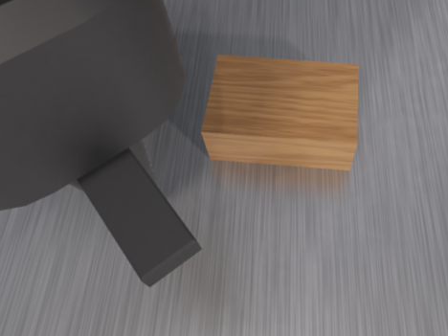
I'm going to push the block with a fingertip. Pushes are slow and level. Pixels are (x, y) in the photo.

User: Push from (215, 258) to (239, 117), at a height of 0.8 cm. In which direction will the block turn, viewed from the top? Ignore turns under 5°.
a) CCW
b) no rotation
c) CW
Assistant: c
